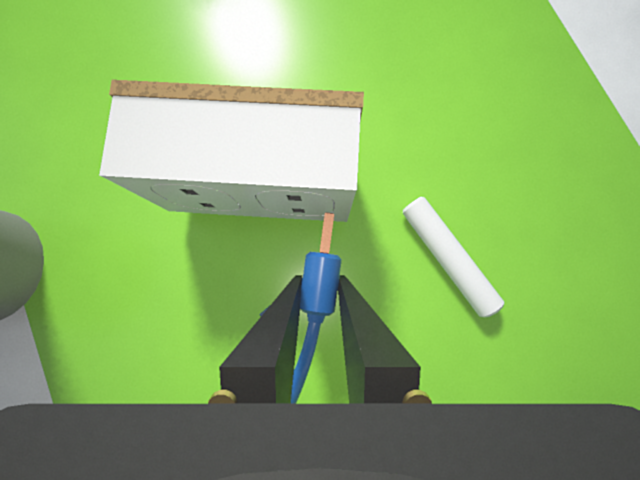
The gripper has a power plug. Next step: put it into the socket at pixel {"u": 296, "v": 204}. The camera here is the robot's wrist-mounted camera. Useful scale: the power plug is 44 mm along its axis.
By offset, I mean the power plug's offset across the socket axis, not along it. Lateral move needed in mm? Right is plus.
-15 mm
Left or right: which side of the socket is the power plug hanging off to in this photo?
right
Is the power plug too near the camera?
No
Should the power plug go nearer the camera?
Yes
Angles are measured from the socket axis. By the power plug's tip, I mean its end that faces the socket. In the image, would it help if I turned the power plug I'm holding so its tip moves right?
No
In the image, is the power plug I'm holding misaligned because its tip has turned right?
Yes
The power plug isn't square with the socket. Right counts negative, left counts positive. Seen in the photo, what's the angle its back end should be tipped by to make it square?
-4°
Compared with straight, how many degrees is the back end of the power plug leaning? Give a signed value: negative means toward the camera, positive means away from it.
+6°
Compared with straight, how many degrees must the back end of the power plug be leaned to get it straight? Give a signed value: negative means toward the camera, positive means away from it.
-6°
